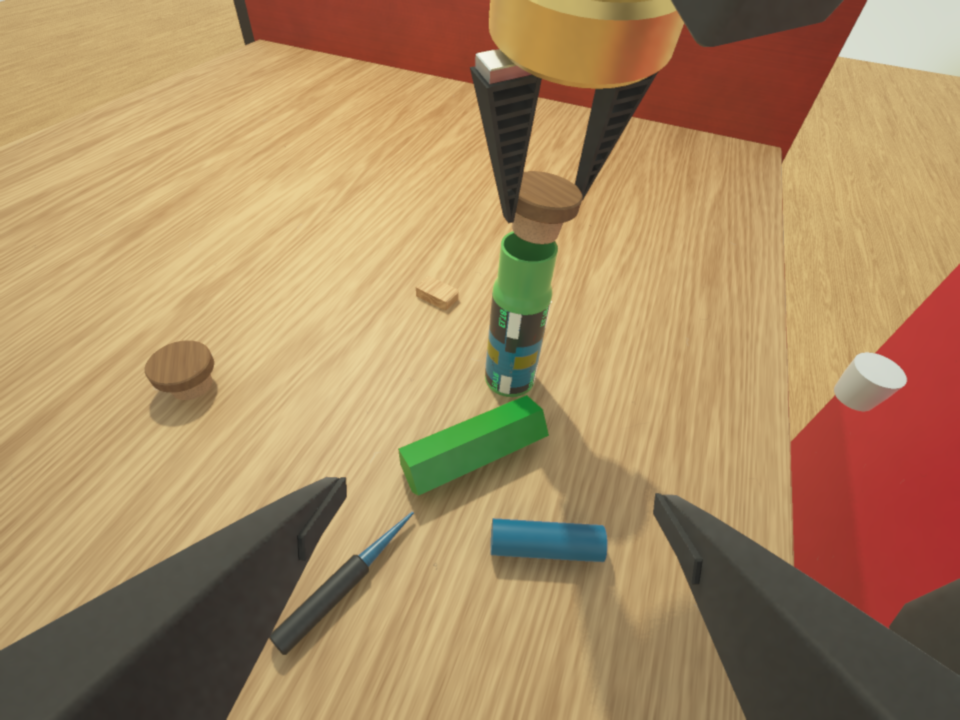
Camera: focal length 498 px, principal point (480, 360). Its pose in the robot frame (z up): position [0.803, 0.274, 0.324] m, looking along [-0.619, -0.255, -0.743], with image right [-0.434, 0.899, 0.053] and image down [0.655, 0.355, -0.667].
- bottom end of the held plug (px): (535, 230)
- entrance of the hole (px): (529, 245)
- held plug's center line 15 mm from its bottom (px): (541, 207)
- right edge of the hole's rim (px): (555, 249)
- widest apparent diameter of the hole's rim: 52 px
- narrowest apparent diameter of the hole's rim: 30 px
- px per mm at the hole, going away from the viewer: 1.0
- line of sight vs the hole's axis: 55°
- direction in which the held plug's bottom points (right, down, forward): [-0.15, 0.69, 0.71]
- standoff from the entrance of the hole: 7.9 mm
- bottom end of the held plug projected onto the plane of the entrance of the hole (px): (533, 241)
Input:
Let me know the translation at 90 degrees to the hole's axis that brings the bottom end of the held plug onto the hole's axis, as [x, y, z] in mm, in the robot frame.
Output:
[5.3, -0.4, 0.0]
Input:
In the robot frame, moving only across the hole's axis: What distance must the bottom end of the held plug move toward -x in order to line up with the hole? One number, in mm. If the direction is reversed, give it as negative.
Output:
-5.3
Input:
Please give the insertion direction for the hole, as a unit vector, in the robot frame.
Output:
[0.00, 0.00, -1.00]
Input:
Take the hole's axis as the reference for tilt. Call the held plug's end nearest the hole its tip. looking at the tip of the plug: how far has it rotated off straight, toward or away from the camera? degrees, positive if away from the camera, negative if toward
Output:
-3°
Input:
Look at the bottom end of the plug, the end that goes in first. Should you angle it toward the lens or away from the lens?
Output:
away
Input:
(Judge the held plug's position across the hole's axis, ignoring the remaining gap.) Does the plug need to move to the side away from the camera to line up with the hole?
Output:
No
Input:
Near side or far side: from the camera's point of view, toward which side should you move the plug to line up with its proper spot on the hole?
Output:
Near side
